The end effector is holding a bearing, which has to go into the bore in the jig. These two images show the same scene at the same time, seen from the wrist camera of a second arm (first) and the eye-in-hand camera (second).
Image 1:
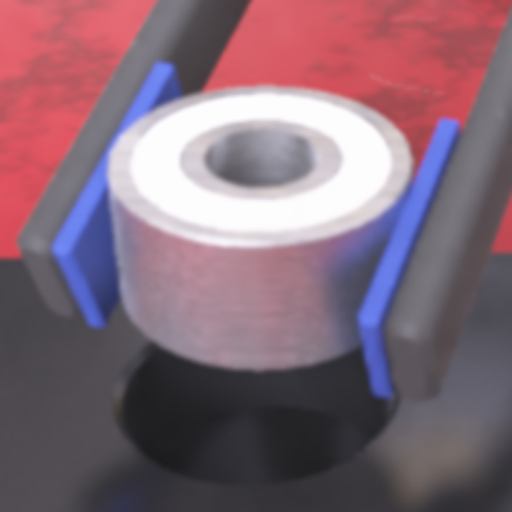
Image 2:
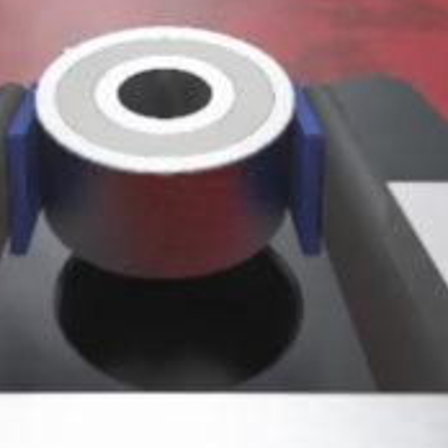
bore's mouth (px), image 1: (258, 389)
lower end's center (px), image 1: (266, 278)
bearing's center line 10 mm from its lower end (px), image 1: (263, 208)
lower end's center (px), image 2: (164, 194)
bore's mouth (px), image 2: (178, 296)
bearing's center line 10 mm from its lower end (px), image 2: (164, 135)
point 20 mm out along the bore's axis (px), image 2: (184, 190)
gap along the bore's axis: 18 mm
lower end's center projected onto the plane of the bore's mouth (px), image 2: (160, 290)
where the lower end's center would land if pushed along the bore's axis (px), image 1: (274, 398)
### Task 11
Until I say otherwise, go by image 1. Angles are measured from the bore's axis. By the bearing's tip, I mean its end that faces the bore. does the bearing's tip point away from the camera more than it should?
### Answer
yes
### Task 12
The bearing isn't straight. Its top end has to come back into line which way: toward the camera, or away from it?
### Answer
away
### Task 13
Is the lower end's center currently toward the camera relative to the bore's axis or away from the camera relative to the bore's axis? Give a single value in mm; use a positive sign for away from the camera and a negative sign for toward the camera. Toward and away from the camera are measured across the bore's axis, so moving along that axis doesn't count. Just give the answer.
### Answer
-2
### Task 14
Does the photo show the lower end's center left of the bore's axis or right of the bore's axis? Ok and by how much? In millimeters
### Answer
2 mm right
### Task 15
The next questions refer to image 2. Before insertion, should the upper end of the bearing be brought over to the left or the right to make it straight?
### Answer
right
